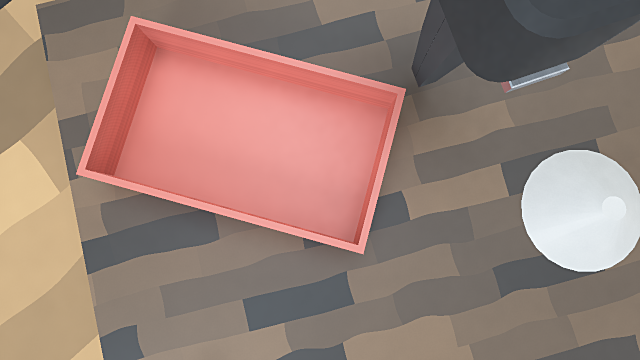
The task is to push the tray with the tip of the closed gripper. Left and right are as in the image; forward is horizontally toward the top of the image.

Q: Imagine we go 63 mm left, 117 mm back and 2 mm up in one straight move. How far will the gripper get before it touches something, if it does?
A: About 18 mm
